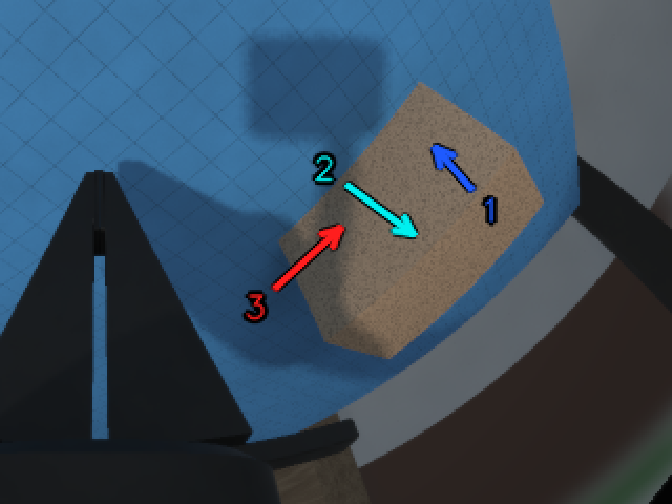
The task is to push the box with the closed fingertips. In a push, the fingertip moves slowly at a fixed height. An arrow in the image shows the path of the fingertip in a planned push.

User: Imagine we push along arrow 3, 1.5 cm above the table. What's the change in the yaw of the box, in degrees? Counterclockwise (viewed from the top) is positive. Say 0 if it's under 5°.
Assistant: -9
